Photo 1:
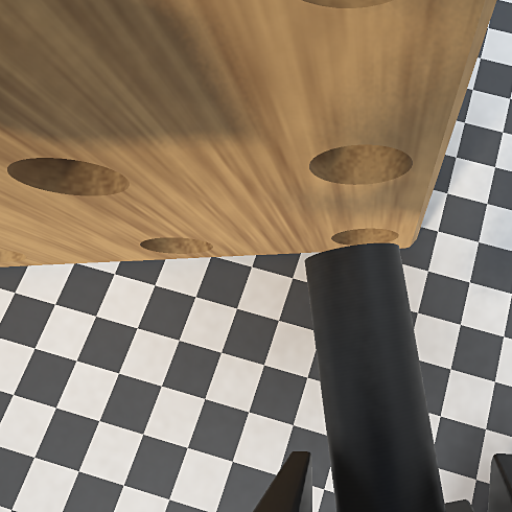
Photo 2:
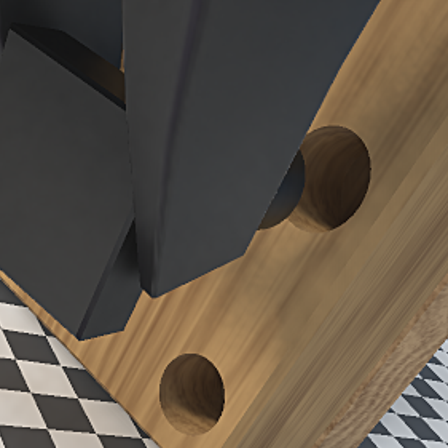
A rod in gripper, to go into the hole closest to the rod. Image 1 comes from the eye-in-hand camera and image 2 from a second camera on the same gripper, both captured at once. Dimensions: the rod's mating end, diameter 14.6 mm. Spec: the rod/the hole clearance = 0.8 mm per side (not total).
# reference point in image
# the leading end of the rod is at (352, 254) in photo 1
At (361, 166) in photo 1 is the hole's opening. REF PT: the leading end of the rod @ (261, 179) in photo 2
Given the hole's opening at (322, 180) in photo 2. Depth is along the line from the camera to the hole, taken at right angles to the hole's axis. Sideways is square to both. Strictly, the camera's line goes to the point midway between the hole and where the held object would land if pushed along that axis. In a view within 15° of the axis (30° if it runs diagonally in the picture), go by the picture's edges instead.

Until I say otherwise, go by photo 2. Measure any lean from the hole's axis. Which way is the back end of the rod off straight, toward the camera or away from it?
Toward the camera, by 5°.
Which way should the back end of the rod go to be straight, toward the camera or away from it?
Away from the camera, by 5°.
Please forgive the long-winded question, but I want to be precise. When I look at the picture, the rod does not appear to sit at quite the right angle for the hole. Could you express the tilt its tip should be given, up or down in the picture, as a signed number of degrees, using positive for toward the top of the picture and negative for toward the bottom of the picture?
-5°
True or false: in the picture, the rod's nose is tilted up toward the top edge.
True
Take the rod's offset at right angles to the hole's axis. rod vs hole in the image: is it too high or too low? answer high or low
low
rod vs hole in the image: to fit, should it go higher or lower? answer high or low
high
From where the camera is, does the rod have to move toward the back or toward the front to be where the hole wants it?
front
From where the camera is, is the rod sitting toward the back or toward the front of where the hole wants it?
back
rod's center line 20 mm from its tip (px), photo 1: (373, 391)
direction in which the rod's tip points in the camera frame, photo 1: [-0.16, -0.95, 0.25]
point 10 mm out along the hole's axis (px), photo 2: (289, 175)
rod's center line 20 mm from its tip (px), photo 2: (187, 182)
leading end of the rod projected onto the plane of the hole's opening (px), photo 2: (306, 186)
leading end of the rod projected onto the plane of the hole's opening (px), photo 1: (349, 172)
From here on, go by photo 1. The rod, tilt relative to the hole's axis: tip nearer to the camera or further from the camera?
nearer
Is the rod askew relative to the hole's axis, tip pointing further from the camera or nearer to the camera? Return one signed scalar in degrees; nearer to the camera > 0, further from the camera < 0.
3
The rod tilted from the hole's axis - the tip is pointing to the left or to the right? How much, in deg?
7° left
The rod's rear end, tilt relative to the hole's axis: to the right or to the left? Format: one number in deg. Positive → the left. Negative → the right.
-7
